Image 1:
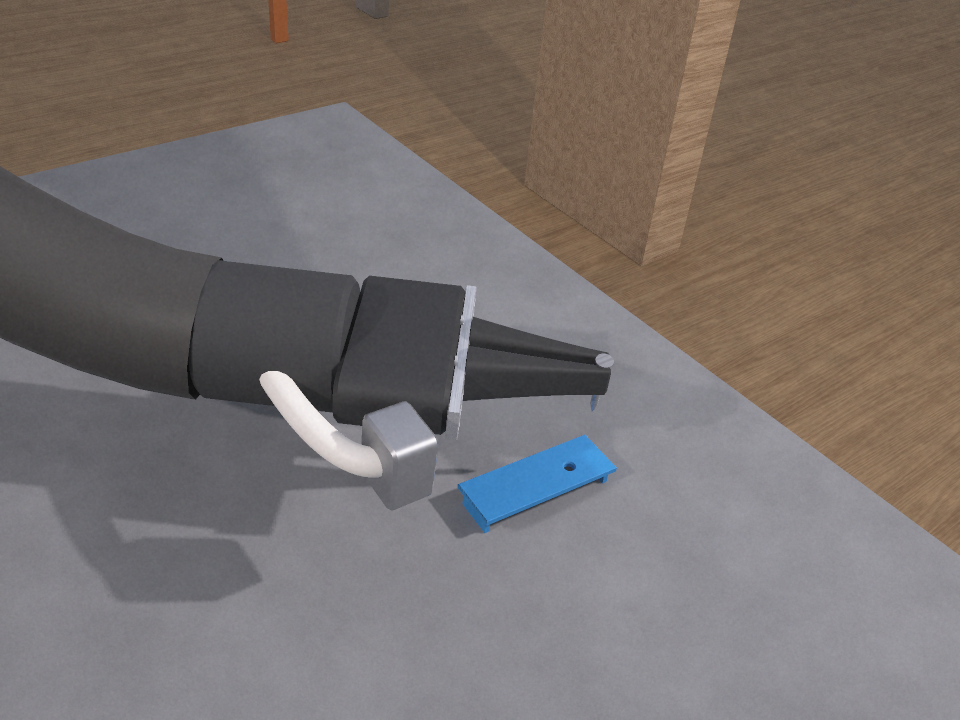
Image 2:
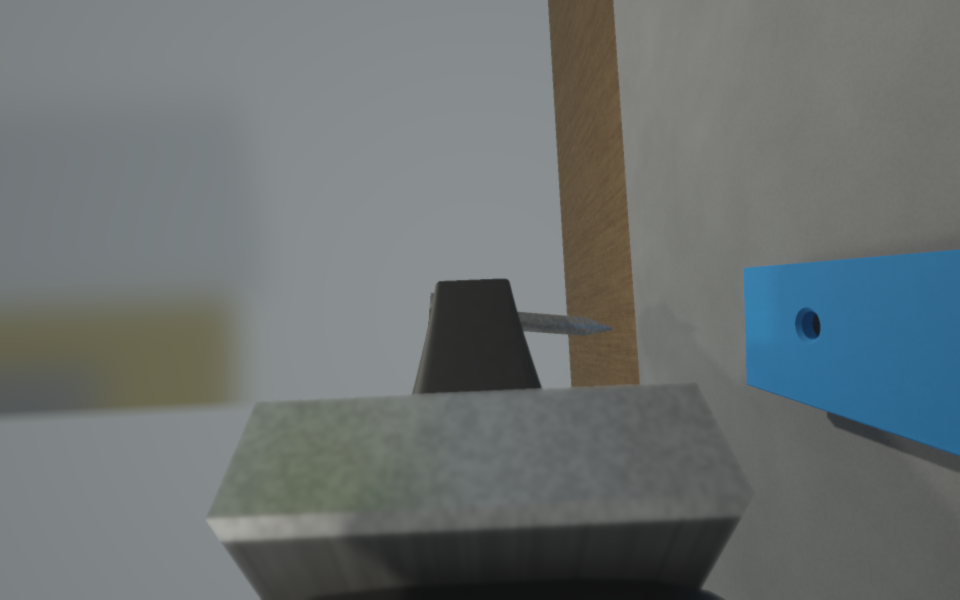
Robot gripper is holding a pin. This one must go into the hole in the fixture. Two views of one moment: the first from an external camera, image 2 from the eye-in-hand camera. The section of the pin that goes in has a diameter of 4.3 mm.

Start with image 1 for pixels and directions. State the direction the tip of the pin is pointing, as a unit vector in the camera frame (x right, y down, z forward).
[-0.07, 0.66, 0.75]

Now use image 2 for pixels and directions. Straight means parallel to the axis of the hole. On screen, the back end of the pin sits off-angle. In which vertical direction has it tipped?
Up

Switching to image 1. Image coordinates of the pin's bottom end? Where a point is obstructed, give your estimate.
[592, 411]

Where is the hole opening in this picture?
[569, 466]

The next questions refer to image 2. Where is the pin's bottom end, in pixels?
[612, 328]

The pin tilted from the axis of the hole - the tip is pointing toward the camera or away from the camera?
away

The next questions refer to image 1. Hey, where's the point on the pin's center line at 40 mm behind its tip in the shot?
[604, 362]

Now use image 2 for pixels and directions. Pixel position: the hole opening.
[807, 325]

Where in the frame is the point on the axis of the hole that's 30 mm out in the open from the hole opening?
[667, 332]

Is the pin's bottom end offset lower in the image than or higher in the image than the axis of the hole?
higher

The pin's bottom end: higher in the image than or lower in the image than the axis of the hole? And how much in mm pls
higher, 1 mm

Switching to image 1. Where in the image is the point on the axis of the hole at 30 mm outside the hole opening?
[576, 427]

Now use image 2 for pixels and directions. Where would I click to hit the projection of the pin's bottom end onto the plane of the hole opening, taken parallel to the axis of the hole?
[782, 320]

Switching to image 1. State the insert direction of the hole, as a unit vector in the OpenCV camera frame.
[-0.07, 0.77, 0.64]

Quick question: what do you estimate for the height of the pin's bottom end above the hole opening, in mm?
39 mm

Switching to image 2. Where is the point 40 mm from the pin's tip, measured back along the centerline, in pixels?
[436, 314]

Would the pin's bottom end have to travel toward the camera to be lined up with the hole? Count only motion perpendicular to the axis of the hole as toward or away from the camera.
yes

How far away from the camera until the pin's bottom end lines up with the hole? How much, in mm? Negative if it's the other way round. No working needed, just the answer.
-8

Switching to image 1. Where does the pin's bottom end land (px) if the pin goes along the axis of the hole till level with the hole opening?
[581, 462]

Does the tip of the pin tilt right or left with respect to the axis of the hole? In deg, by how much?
left, 2°

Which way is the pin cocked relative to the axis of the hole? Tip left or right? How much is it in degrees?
left, 2°
